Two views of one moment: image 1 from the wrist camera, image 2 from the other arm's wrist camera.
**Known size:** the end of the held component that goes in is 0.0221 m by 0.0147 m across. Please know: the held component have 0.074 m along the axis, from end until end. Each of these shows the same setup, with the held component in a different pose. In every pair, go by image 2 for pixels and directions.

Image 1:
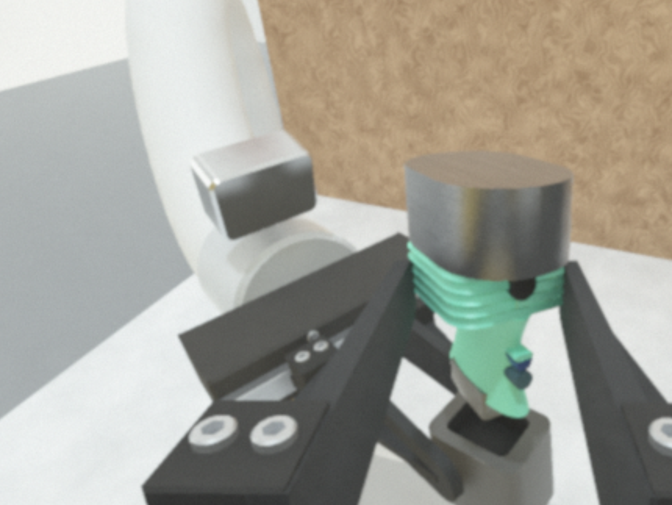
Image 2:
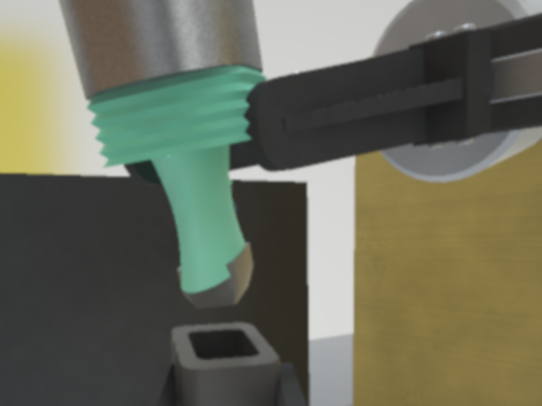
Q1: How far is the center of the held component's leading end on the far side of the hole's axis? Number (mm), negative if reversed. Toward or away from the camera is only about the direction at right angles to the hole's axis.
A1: 1.9

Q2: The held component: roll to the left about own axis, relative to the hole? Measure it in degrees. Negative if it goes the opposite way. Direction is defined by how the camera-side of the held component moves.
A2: 25
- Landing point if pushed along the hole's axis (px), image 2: [223, 340]
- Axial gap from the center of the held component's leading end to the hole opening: 12.7 mm

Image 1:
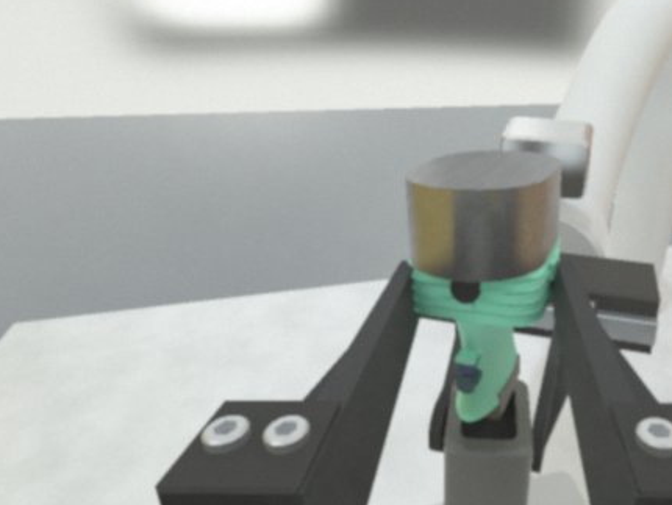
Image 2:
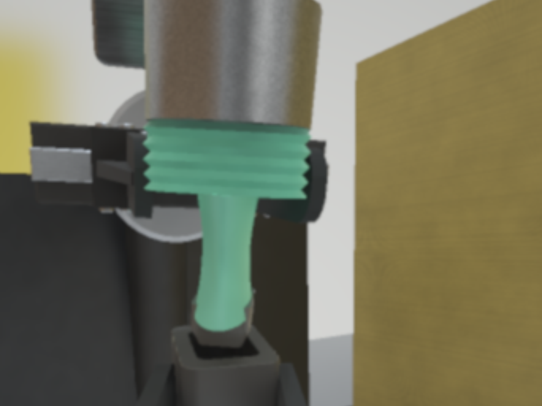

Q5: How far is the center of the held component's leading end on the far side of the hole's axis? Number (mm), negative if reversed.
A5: -1.9

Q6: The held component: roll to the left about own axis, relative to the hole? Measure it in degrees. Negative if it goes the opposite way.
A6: 16
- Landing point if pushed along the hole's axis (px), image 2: [223, 345]
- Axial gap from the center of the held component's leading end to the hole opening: 2.7 mm

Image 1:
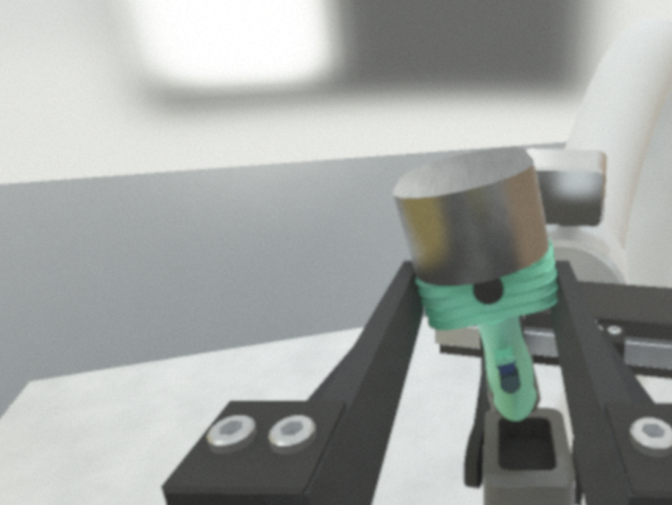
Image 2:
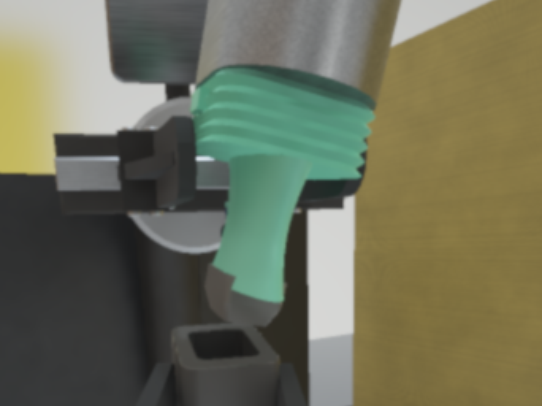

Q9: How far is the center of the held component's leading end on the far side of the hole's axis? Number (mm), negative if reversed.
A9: -7.3

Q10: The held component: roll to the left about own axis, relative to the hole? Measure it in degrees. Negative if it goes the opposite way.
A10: -4
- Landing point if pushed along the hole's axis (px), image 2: [237, 351]
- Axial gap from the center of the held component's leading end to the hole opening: 9.7 mm

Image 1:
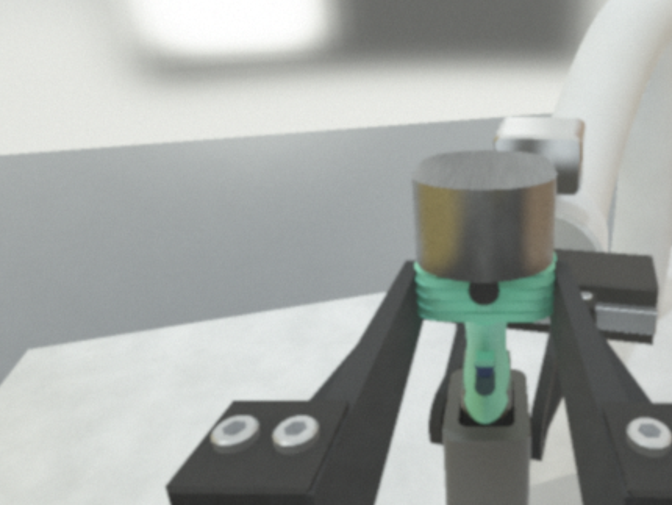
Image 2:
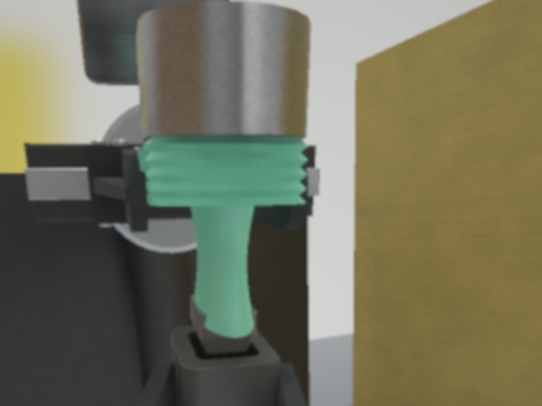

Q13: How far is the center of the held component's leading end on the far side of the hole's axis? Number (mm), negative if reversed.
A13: 0.0

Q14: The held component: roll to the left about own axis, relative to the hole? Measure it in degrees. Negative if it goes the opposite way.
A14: 0
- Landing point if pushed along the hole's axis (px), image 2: [221, 343]
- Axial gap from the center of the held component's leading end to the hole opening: 0.1 mm

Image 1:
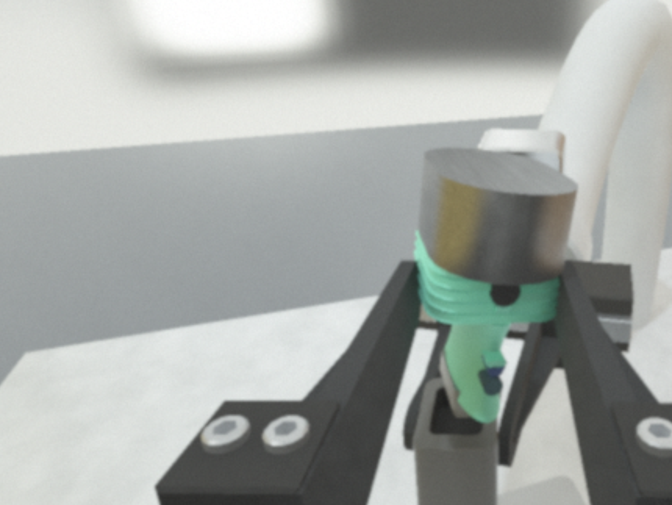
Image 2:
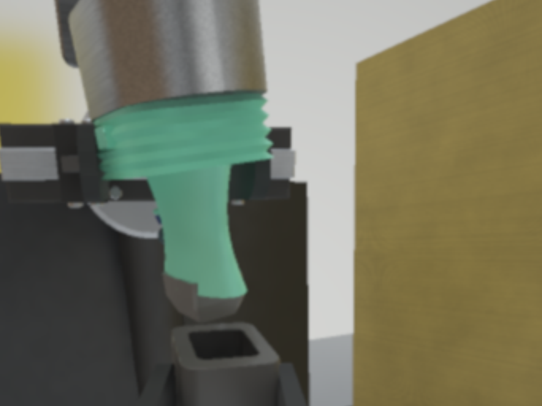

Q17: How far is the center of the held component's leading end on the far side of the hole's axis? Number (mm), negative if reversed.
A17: 4.4

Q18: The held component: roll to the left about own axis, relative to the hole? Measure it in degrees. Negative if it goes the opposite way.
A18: -17
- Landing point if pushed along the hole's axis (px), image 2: [206, 338]
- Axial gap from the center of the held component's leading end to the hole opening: 7.7 mm

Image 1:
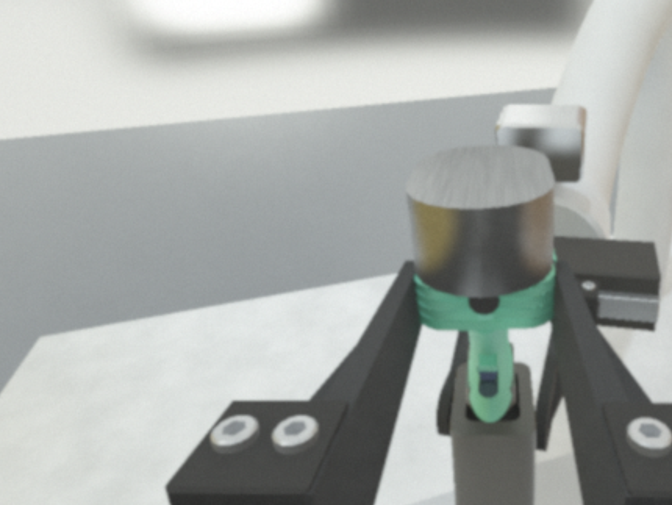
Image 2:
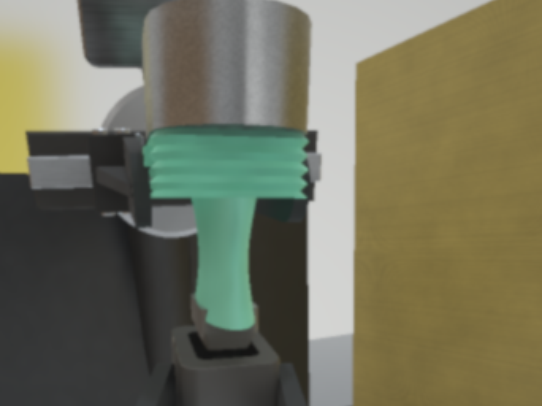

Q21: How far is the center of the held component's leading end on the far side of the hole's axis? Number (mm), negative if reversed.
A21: 0.0

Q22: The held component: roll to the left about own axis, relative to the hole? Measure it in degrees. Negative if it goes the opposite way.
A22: 0
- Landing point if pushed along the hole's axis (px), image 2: [222, 343]
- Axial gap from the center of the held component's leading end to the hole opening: 0.7 mm
